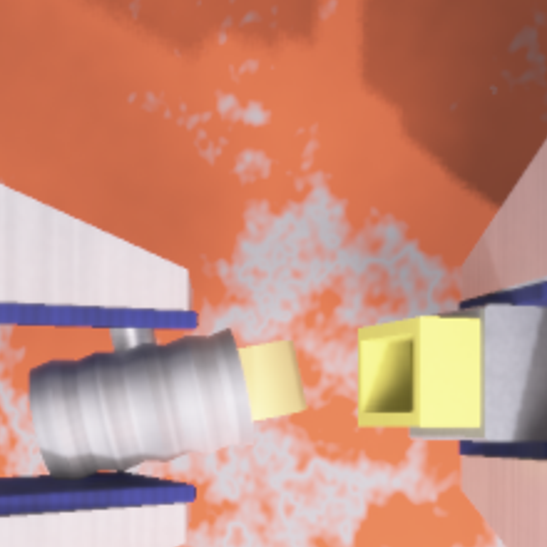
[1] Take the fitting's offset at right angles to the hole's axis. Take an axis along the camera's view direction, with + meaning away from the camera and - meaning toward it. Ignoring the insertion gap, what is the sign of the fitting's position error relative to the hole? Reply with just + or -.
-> +
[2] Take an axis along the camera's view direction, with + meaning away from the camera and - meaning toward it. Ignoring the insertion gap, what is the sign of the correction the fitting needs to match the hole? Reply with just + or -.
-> -
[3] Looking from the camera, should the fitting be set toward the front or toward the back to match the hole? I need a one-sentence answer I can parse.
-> It should be set toward the front.
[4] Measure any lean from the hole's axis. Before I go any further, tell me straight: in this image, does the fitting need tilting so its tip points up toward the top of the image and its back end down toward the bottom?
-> No
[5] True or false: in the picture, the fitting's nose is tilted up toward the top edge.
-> True
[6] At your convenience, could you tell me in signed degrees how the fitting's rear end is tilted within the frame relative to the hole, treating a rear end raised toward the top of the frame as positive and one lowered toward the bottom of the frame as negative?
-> -12°
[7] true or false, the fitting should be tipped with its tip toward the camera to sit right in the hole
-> false
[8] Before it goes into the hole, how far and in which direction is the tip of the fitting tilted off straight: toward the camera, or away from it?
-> 12° toward the camera
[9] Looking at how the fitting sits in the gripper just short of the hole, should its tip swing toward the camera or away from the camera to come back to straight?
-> Its tip should swing 12° away from the camera.
